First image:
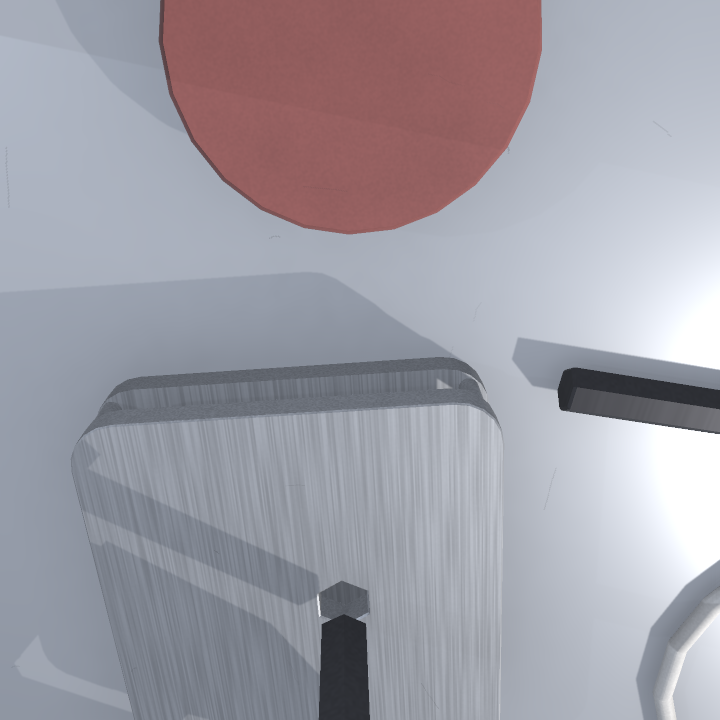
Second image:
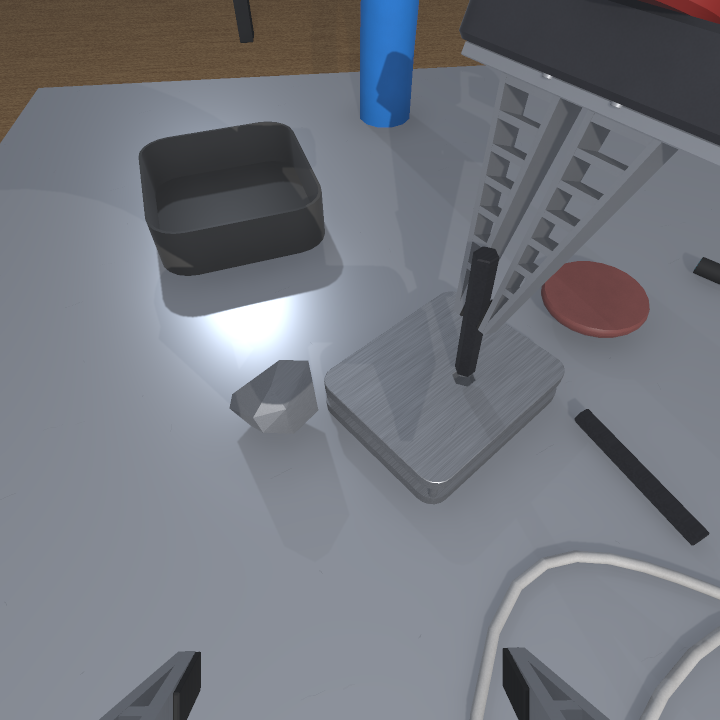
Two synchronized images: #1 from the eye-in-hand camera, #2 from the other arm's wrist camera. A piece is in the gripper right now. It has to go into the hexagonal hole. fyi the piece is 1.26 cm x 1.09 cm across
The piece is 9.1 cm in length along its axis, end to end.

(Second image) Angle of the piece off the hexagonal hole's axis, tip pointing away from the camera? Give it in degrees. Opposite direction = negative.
2.0
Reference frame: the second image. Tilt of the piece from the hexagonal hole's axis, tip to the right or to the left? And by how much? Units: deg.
right, 1.2°
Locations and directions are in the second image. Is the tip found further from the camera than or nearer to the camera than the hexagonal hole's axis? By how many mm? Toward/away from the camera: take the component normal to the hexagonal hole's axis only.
nearer, 0.9 mm
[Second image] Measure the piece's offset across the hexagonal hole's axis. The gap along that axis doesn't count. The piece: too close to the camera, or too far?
Too close
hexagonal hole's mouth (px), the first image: [343, 604]
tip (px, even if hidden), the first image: [343, 631]
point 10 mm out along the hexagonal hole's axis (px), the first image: [343, 632]
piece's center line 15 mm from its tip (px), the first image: [344, 680]
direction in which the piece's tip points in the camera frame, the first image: [-0.02, -0.43, 0.90]
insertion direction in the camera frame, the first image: [-0.02, -0.39, 0.92]
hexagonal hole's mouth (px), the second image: [464, 377]
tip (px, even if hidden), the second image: [464, 369]
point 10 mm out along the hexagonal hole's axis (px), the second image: [466, 367]
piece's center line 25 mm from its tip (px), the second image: [469, 343]
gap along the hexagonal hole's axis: 8.4 mm
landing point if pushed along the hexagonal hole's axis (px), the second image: [462, 377]
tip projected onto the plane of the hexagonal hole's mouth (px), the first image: [343, 607]
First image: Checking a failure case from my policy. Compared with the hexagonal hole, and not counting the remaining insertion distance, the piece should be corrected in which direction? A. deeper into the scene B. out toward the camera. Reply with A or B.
B
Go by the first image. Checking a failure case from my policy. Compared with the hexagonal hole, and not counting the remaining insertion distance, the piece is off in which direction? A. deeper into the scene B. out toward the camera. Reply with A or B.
A
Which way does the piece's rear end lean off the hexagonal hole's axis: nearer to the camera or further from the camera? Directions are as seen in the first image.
further
